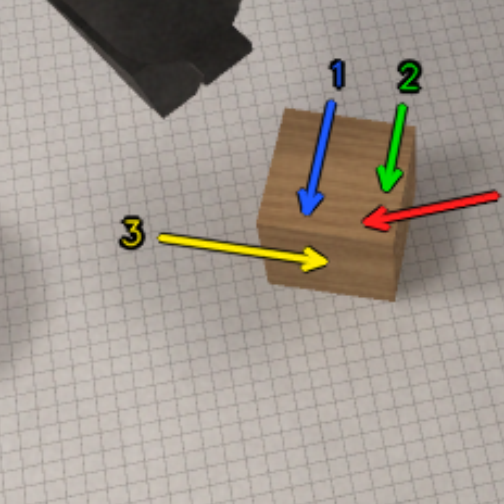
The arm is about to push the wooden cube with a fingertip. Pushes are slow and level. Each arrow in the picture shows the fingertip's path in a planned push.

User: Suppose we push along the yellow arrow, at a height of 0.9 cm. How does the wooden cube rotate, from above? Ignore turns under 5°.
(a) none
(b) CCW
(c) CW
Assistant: b
